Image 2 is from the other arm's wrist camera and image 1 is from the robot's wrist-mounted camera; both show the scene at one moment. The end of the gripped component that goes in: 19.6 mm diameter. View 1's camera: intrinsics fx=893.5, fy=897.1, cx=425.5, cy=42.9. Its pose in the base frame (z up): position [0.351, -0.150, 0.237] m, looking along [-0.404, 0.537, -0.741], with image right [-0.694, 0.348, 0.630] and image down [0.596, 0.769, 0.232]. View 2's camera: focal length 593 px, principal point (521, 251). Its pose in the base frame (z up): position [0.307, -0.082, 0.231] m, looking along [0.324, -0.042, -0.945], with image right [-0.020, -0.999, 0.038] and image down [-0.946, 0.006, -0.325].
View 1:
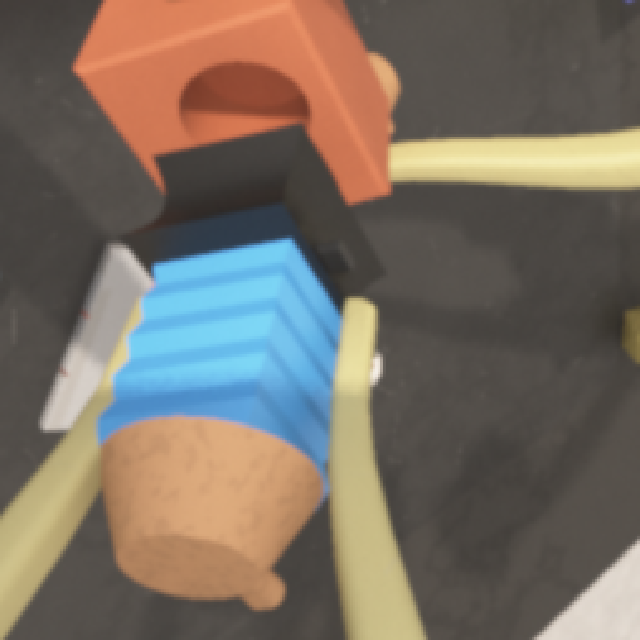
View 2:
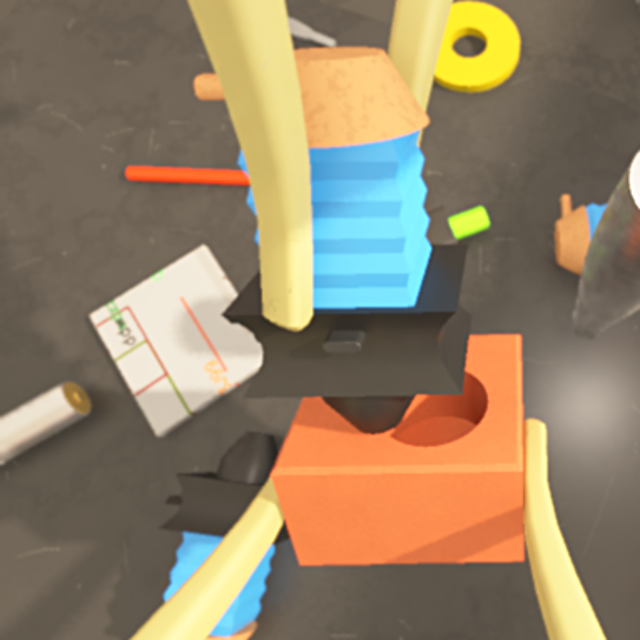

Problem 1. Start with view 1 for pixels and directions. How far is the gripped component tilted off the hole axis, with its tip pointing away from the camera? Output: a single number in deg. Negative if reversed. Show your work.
If it were straight, the gripped component would be seen about 43° from end-on
It's seen about 46° from end-on
Its tail end leans 46 - 43 = 3° away from the camera, so its tip points toward the camera
=> -3
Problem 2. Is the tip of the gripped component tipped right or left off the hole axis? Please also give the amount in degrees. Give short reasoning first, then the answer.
Tip at (291, 151)
50 mm back along its center line: (225, 419)
If it were straight, that would be at (259, 412)
The difference has a component of 32.6 px left
At about 7.74 px/mm, that's 32.6 / 7.74 = 4.2 mm
Its tail end leans asin(4.2 / 50) = 5° that way, so its tip points right
=> Right, 5°
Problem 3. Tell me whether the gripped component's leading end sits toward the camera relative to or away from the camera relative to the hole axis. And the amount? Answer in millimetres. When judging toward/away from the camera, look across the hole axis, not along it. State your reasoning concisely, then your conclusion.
View 1: tip at (291, 151), hole at (245, 113)
View 2: tip at (378, 417), hole at (433, 403)
Let g be the gap along the axis, d the offset away from view 1's camera, and s the offset to the right in view 1
s ≈ 8.8 mm
In view 1 it looks 5.0 mm out along the axis: 0.65 g + 0.76 d - 0.03 s = 5.0
In view 2 it looks -10.7 mm across the axis (right is positive): -0.74 d - 0.67 s = -10.7
Solving: g = 0.5 mm, d = 6.5 mm
=> Away, 6.5 mm
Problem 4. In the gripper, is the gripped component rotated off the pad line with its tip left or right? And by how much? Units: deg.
Right, 2°
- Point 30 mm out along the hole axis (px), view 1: (218, 249)
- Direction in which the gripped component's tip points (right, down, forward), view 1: [0.06, -0.61, 0.79]
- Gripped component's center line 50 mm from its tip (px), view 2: (343, 171)
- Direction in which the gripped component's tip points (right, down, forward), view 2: [0.01, 0.91, 0.42]
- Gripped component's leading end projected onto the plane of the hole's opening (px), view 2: (379, 419)
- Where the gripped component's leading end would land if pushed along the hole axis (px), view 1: (292, 148)
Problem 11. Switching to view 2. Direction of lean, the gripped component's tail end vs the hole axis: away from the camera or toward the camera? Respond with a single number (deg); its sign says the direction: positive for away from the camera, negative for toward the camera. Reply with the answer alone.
6
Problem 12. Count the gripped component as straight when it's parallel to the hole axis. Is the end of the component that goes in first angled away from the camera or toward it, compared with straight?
toward
